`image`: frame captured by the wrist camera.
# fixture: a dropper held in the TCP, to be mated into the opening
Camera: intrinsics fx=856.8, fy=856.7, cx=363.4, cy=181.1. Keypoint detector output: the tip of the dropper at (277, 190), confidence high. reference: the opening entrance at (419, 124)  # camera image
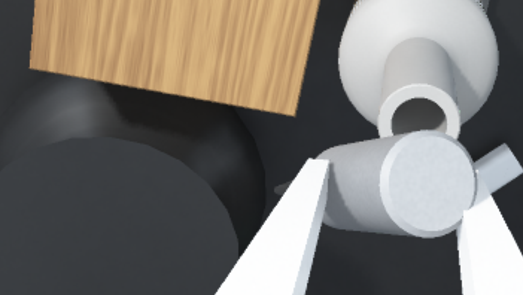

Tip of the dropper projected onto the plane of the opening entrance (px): (278, 187)
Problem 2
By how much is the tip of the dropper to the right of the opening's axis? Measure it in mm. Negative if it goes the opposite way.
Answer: -30.1
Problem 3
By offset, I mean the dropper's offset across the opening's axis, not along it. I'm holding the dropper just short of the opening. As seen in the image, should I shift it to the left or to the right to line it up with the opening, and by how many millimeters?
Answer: To the right, 30.1 mm
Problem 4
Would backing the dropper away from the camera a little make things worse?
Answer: Yes
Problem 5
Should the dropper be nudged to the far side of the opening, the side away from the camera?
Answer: No
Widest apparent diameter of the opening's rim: 56 px
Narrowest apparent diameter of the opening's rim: 53 px
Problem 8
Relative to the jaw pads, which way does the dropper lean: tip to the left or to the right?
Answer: Left
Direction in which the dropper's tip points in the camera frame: [-0.35, 0.02, 0.94]
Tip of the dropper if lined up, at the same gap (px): (419, 126)
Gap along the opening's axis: 1.5 mm
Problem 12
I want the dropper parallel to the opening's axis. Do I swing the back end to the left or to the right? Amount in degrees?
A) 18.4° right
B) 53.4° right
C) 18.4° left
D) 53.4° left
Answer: C
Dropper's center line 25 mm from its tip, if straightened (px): (260, 234)
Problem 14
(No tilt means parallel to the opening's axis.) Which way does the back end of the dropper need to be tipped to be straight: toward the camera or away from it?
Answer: The back end needs to be tipped away from the camera.
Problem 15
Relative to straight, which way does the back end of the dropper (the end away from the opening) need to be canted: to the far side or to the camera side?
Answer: Far side
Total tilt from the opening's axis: 32.8°
